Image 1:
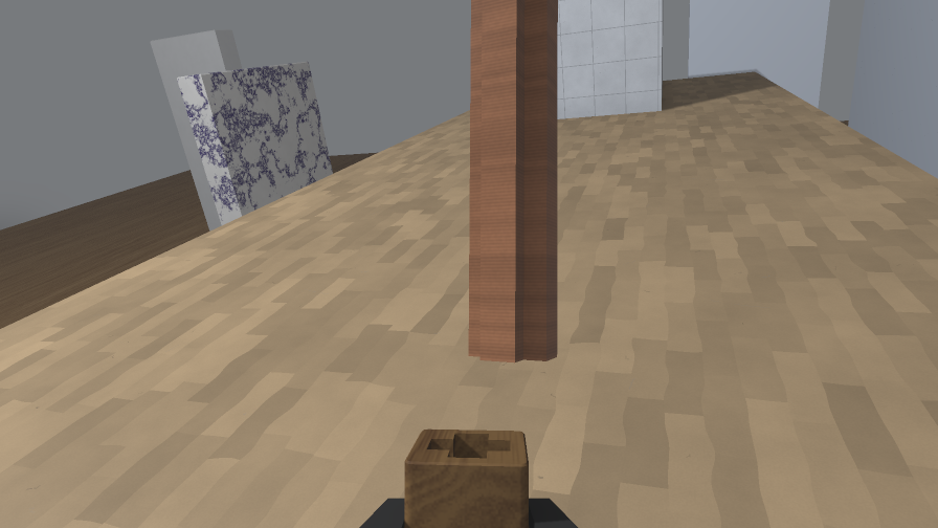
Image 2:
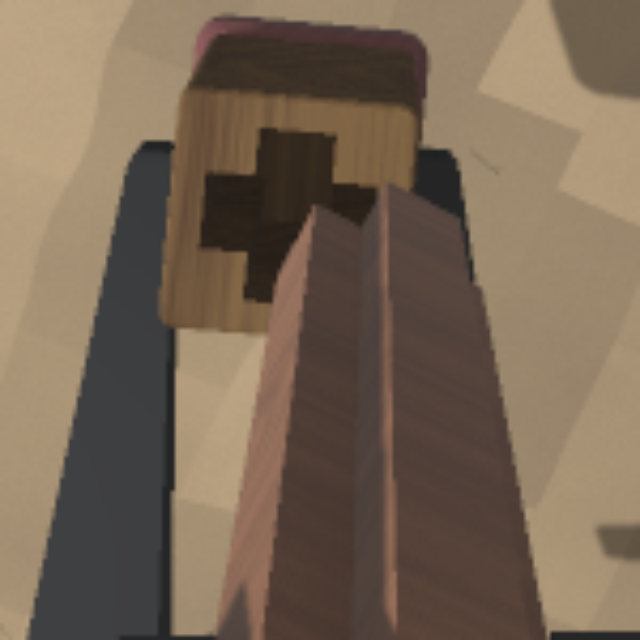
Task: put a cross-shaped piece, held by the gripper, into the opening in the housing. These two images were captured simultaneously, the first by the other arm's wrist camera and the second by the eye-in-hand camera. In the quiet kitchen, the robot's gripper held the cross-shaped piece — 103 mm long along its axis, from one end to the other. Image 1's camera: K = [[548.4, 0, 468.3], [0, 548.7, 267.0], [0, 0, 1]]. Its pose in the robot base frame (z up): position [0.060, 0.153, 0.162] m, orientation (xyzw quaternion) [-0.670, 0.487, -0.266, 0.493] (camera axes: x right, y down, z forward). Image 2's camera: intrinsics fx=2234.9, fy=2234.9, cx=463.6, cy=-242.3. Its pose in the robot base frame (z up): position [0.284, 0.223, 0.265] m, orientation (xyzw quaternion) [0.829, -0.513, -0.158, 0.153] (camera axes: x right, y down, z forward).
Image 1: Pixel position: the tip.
(512, 356)
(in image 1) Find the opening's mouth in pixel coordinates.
(469, 444)
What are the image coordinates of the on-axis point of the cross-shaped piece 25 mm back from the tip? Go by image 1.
(513, 240)
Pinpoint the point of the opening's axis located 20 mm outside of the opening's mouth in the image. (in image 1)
(469, 351)
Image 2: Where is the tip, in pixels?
(380, 282)
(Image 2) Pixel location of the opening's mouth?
(289, 217)
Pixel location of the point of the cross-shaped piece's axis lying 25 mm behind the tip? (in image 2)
(380, 360)
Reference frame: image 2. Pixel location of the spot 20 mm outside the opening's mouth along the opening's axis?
(280, 267)
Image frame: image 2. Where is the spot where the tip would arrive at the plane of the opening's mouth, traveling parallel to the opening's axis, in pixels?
(380, 233)
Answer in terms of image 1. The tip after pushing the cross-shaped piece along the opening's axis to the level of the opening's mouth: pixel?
(512, 446)
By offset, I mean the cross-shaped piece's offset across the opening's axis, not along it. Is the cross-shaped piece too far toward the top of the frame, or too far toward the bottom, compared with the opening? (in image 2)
Too far toward the bottom
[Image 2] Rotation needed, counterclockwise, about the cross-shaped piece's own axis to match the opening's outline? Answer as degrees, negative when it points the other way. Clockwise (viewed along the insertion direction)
+22
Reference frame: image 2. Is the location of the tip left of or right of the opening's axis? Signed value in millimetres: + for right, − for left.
+9.2
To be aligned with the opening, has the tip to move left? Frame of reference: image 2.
Yes
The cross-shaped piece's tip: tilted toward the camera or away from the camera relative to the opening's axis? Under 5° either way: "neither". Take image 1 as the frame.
neither
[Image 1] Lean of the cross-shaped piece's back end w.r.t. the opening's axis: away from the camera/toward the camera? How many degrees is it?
0°
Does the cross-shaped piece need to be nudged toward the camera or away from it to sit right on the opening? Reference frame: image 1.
Away from it
